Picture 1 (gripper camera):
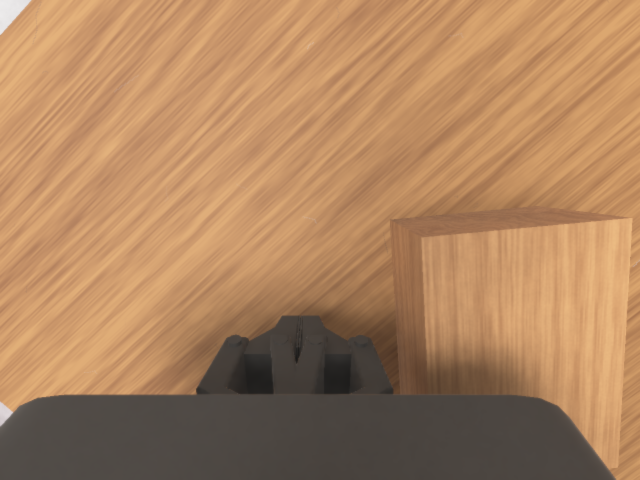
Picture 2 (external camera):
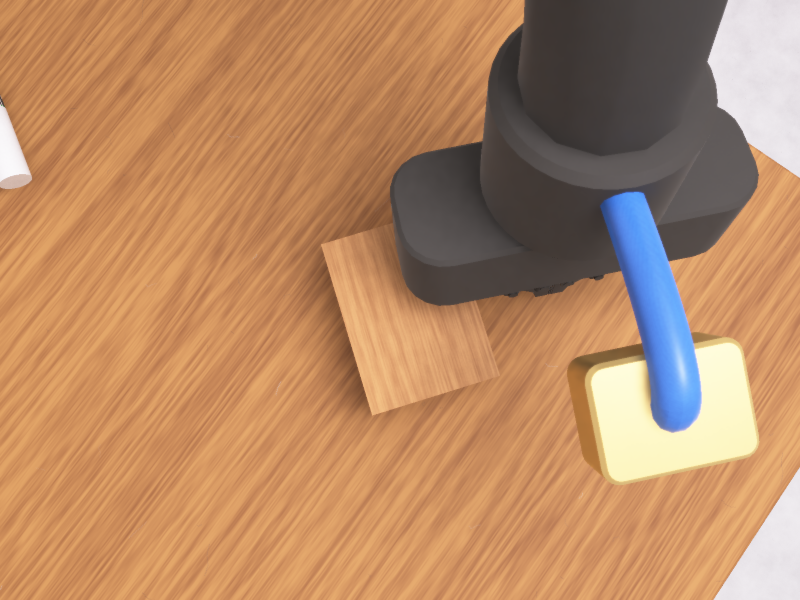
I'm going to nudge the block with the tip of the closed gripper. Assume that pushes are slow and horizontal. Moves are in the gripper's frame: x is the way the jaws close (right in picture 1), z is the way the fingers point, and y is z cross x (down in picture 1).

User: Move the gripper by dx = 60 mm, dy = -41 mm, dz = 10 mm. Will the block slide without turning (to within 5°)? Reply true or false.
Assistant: false
